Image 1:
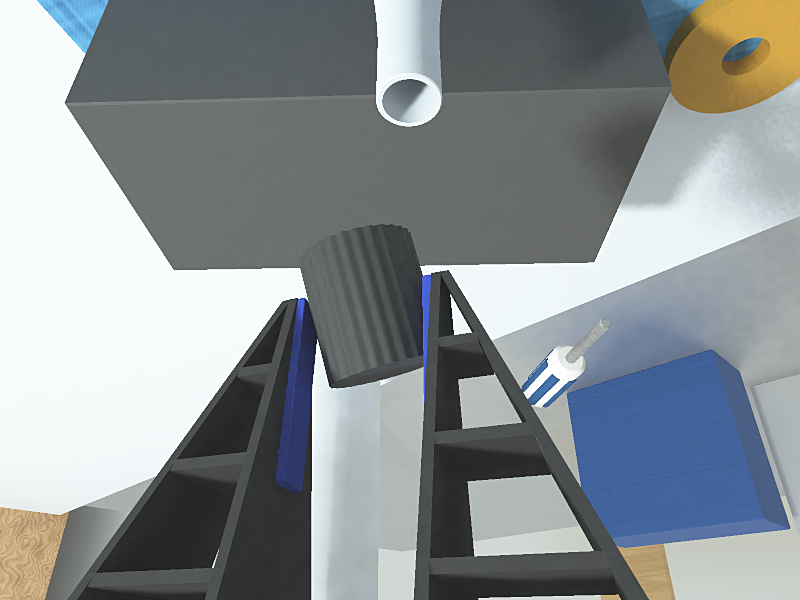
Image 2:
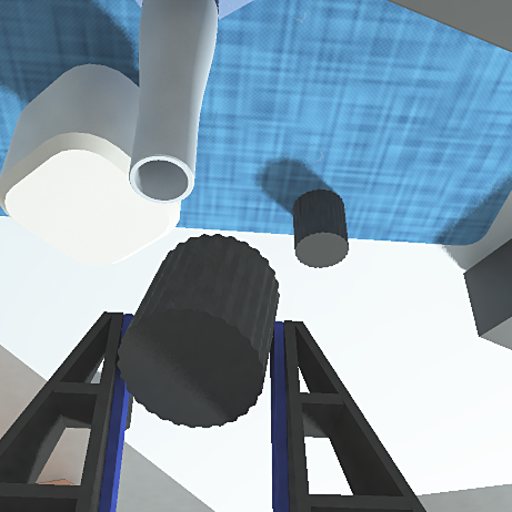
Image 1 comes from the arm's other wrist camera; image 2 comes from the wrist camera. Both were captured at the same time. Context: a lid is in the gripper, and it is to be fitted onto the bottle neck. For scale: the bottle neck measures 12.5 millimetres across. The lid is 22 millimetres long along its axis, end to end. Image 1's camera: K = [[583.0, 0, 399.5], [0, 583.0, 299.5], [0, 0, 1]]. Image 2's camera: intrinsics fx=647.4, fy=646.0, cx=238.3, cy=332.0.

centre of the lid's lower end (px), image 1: x=355, y=249
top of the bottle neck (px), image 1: x=409, y=101
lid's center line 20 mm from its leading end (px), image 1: x=385, y=359
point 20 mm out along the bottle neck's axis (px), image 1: x=410, y=181
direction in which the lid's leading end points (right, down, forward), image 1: [-0.27, -0.94, 0.23]
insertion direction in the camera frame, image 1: [0.00, -0.86, 0.51]
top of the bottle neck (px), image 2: x=161, y=180
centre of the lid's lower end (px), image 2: x=218, y=290
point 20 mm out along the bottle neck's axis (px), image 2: x=152, y=260
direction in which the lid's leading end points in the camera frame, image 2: [0.14, -0.55, 0.82]
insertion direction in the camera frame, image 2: [0.01, -0.83, 0.56]
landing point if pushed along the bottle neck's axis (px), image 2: x=222, y=168
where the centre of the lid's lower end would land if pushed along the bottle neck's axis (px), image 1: x=361, y=131

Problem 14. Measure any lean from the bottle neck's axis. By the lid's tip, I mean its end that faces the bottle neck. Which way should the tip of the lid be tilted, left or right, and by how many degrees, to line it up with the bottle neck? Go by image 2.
Left, 10.1 degrees

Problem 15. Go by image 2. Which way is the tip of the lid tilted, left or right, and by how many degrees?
Right, 10.1 degrees

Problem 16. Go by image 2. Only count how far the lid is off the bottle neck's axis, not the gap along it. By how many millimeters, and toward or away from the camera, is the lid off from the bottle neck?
4.5 mm toward the camera.

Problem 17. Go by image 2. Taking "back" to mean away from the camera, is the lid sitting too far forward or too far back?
too far forward

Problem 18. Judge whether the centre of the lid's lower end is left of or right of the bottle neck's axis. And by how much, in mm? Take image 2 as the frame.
right, 11.2 mm

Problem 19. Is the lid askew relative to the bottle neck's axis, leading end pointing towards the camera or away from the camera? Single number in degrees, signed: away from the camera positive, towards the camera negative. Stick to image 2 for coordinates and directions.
20.8

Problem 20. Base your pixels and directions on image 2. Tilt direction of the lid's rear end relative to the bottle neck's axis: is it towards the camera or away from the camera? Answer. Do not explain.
towards

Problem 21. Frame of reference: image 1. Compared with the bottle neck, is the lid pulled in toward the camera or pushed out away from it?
Pushed out

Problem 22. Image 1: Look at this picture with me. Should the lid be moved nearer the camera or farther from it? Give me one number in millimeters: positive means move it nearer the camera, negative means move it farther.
+7.8 mm

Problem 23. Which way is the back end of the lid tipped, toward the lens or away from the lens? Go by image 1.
Away from the lens
